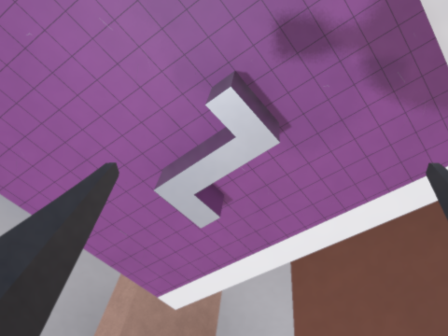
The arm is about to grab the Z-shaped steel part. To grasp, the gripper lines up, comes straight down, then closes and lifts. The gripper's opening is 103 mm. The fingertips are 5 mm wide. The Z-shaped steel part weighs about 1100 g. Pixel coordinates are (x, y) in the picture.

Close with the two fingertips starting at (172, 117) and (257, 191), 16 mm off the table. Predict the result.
It's held firmly, and lifts cleanly.
